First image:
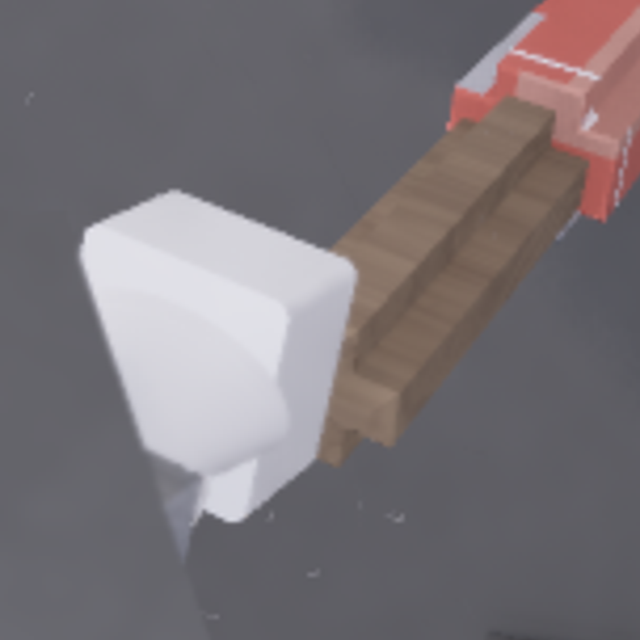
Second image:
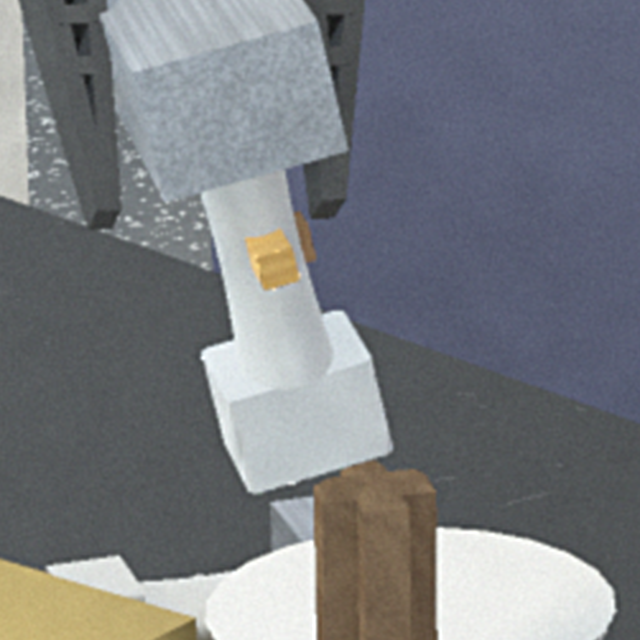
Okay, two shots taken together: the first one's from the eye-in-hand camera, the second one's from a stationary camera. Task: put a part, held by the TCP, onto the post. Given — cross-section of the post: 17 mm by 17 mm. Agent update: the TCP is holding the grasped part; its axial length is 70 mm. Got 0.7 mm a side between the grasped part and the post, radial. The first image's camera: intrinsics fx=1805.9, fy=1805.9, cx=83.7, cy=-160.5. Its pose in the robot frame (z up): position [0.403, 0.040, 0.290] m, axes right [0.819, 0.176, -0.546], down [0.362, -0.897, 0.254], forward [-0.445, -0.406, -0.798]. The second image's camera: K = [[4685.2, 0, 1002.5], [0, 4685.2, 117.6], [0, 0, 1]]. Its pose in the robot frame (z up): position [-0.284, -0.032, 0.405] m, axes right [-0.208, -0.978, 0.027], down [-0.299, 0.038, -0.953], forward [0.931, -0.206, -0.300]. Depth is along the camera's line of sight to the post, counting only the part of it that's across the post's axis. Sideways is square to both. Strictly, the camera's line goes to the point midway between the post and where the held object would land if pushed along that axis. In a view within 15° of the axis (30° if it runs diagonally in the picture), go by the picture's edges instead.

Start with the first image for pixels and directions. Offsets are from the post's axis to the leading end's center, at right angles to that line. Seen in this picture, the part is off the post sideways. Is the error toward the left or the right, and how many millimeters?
Toward the left, 9.8 mm

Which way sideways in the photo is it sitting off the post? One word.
left
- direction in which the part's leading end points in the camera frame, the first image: [0.53, -0.05, 0.85]
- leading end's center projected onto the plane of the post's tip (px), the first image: (275, 289)

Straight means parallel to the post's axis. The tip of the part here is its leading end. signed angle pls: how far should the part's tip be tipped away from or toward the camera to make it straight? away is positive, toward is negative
-10°
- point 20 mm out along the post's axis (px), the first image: (214, 505)
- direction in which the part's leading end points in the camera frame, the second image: [0.17, 0.91, 0.37]
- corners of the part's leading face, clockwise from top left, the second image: (223, 441), (364, 399), (395, 453), (251, 497)

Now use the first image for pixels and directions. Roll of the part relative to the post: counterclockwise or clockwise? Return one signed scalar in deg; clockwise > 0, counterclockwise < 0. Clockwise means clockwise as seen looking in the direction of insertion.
0
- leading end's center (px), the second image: (308, 447)
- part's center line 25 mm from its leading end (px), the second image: (269, 292)
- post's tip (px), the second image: (374, 476)
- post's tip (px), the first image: (310, 397)
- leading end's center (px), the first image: (239, 325)
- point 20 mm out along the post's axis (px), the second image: (372, 348)
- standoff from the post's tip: 7.7 mm

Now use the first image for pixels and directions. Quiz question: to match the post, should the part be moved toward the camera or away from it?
Away from it

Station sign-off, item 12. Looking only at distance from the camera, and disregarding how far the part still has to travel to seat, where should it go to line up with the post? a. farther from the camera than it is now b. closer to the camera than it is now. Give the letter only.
a
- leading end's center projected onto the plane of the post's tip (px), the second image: (309, 497)
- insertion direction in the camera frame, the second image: [-0.03, 0.95, 0.30]
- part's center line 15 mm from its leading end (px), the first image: (163, 370)
